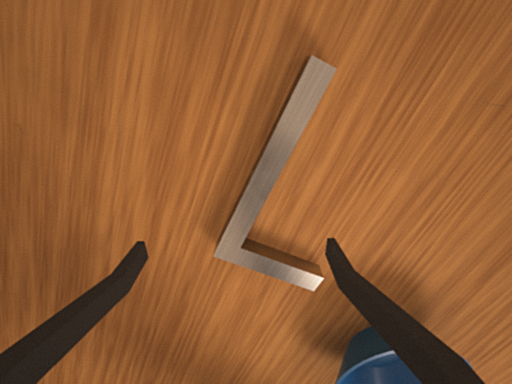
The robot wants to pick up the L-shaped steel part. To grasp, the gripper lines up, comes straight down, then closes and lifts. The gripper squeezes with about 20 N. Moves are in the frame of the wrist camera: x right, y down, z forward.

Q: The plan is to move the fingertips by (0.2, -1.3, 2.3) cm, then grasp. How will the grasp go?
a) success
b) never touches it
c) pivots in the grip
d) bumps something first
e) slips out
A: b

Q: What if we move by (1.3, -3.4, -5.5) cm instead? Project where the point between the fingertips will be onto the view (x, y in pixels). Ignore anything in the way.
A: (265, 175)

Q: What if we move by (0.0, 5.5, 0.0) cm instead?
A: (236, 354)

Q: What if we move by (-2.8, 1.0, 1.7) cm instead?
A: (191, 257)

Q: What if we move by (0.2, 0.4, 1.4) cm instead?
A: (241, 249)
